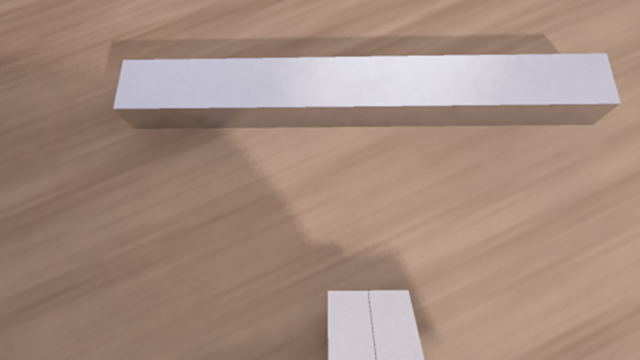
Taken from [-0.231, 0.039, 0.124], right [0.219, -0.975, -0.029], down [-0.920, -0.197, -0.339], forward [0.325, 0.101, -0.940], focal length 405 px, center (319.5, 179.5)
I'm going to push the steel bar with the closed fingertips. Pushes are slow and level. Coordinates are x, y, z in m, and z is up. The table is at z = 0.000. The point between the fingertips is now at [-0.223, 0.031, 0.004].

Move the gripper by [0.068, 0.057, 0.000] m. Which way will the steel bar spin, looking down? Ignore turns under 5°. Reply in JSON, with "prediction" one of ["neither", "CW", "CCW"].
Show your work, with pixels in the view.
The push goes from [367, 303] to [242, 68].
In the view, it goes mostly up.
The center of mass is at [360, 92]. Projected to the push's height, it's at [359, 97].
The push's line passes left of the center of mass.
Pushing up, left of the center of mass, turns it clockwise.
Answer: {"prediction": "CW"}
